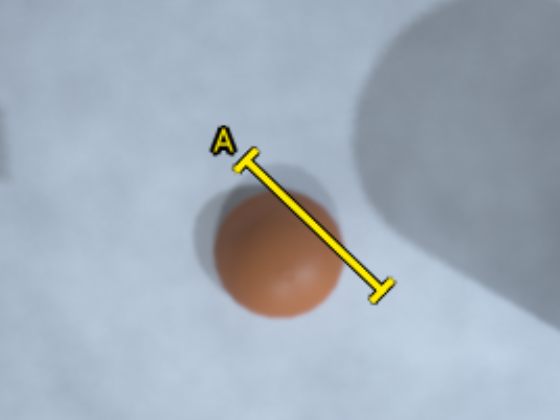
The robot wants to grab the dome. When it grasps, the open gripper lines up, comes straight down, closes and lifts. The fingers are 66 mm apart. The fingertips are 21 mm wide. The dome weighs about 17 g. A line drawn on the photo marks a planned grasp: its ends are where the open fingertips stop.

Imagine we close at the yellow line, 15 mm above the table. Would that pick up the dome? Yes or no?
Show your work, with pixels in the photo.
Open fingertips: (246, 160) and (381, 290)
Way in: clear.
The fingers overlap it by 8 mm from their tips.
They meet a corner or a slope.
That's too steep for friction to hold.
Answer: No
